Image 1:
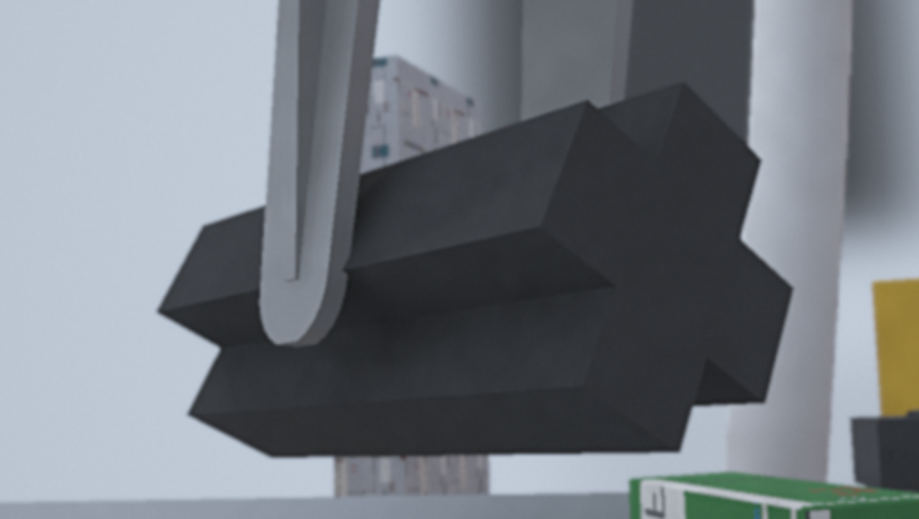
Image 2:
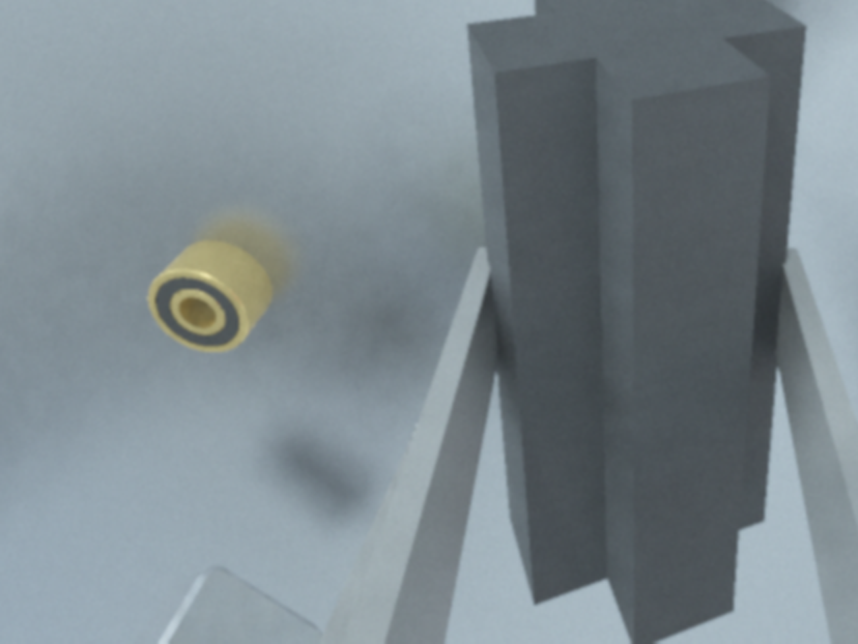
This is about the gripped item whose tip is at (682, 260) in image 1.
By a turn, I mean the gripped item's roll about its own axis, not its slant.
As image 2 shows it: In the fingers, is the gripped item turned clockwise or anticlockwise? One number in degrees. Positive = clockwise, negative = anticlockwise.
-21
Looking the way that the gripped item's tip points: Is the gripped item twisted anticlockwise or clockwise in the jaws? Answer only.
Anticlockwise
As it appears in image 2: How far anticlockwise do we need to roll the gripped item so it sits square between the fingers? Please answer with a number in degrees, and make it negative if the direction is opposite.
-21
